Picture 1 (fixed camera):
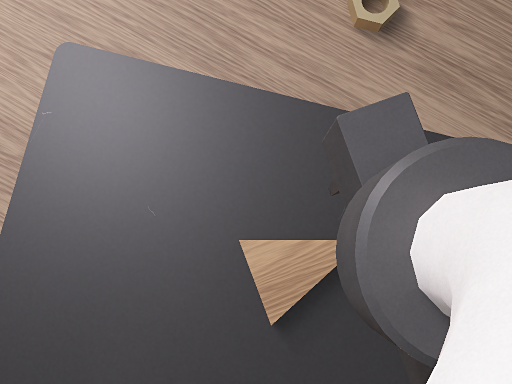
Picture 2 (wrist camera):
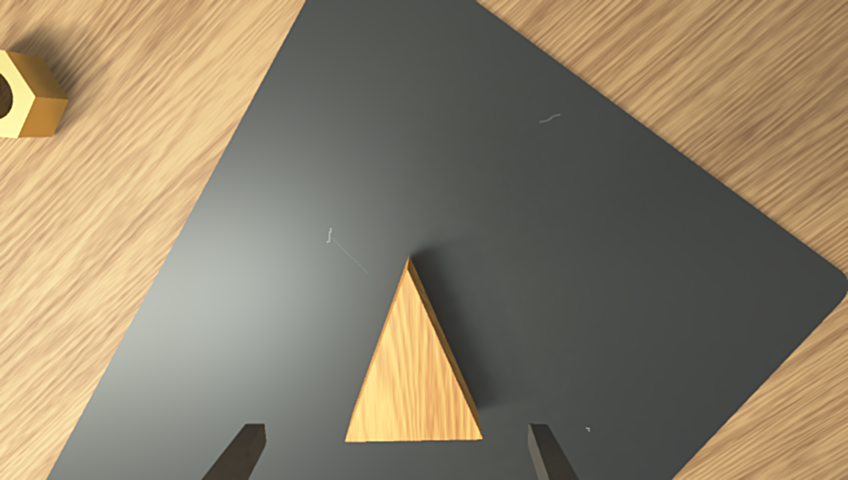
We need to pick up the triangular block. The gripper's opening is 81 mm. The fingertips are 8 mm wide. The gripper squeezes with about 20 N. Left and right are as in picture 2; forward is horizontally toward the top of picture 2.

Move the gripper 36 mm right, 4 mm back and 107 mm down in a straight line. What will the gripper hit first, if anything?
The triangular block
